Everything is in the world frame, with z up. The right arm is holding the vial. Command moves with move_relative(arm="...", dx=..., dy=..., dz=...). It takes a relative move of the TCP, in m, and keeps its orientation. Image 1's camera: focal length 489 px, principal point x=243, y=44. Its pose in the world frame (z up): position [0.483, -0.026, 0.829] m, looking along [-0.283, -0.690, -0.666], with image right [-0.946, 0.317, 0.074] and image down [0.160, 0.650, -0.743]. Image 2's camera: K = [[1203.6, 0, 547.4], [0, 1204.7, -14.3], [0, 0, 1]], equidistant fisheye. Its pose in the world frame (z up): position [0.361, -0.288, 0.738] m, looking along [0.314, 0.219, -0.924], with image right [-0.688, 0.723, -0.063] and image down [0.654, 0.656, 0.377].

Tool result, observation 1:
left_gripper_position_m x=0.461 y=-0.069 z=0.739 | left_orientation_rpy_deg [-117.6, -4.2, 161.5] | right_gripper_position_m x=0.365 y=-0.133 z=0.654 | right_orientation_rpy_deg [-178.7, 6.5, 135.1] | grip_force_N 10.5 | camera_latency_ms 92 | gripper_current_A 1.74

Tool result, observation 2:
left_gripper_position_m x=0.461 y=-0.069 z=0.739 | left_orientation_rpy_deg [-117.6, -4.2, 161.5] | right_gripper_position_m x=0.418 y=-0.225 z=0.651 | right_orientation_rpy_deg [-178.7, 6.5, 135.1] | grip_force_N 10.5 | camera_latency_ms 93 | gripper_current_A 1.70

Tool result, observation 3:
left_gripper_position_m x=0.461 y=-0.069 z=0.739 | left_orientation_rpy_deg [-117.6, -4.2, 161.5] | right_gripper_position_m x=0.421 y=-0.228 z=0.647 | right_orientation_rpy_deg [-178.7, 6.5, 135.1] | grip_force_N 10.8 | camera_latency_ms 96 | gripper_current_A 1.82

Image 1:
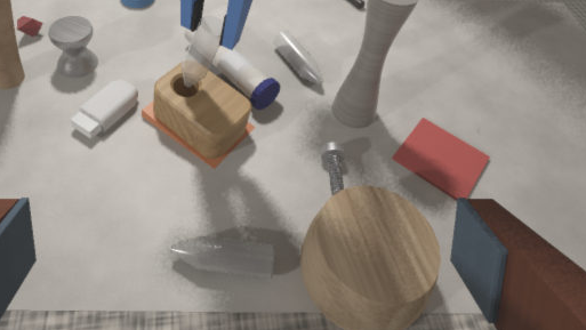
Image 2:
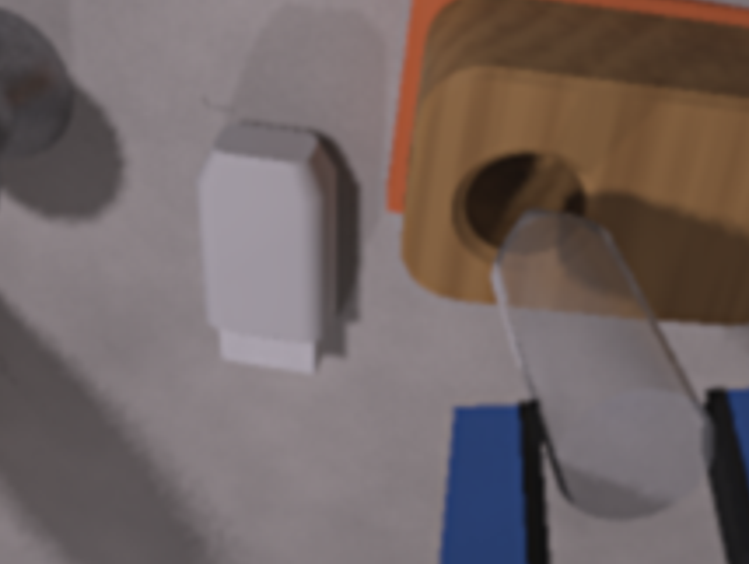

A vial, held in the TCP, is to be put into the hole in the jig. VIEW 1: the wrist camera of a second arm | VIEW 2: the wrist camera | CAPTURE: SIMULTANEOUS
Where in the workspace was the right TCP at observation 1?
x=0.365 y=-0.133 z=0.654
